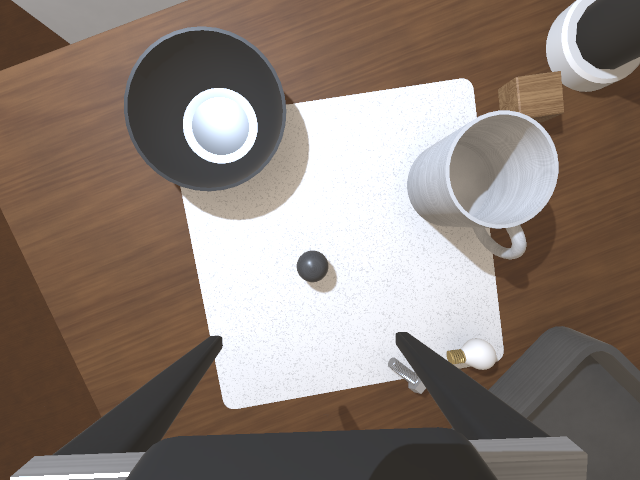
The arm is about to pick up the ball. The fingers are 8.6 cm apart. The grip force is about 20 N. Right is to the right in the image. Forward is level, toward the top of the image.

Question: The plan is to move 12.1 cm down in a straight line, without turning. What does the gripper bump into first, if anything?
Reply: Nothing
